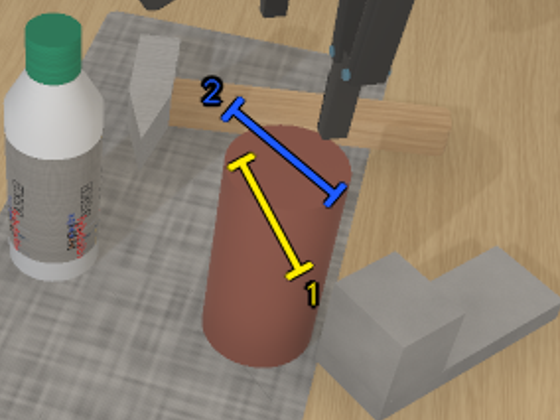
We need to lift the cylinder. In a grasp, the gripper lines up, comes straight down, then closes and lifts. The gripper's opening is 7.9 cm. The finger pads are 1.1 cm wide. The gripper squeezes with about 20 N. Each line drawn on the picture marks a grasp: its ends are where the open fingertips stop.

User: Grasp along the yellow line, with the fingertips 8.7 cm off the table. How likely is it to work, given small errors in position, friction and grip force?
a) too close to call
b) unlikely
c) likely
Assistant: c
